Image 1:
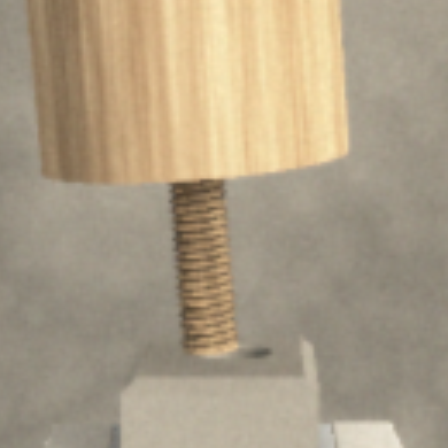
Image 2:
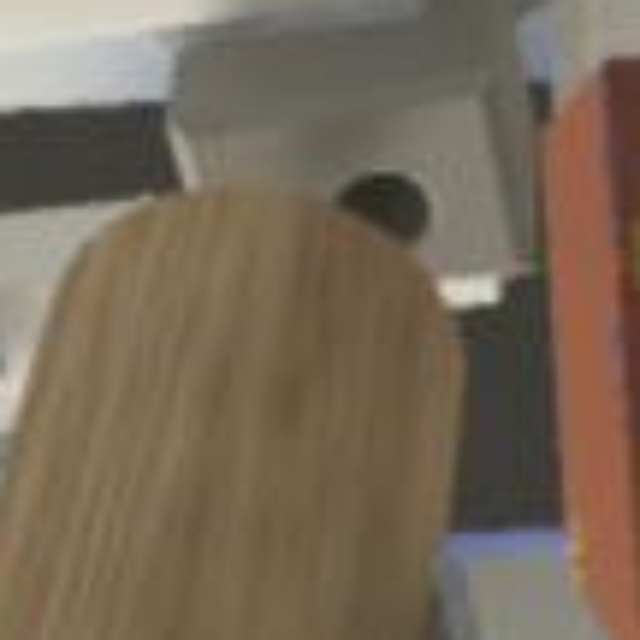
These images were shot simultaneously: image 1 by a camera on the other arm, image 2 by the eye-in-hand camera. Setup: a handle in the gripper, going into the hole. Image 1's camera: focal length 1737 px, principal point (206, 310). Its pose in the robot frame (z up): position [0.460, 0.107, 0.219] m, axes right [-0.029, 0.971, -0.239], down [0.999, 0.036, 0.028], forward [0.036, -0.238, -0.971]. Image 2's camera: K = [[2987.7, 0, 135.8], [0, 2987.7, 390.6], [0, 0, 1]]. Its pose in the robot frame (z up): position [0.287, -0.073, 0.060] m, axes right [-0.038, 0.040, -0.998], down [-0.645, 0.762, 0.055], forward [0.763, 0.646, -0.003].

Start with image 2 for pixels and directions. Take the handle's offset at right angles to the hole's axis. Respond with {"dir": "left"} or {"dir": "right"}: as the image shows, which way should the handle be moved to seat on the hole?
{"dir": "right"}
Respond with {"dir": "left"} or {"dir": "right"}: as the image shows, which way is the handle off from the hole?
{"dir": "left"}
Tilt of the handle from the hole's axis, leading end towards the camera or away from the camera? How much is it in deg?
Away, 3°
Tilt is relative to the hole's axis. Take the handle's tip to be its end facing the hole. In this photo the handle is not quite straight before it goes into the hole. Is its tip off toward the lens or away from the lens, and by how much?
Away from the lens, 3°
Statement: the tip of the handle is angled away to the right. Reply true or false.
true
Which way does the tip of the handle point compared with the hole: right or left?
Right
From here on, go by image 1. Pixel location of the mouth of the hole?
(233, 351)
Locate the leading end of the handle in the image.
(210, 349)
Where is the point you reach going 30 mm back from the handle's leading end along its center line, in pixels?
(186, 51)
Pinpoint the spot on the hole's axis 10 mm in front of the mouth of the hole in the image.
(233, 258)
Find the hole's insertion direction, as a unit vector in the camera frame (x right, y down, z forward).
[0.00, 0.99, 0.17]
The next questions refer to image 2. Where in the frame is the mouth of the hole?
(383, 213)
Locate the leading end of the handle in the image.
(283, 217)
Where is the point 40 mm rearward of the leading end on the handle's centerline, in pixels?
(214, 548)
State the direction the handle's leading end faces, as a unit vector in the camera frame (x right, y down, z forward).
[0.15, -0.59, 0.79]
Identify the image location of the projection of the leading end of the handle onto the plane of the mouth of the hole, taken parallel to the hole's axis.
(284, 204)
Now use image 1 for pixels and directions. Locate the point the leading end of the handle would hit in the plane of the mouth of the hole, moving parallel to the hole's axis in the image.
(210, 365)
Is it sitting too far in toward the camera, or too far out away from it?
Too far in toward the camera
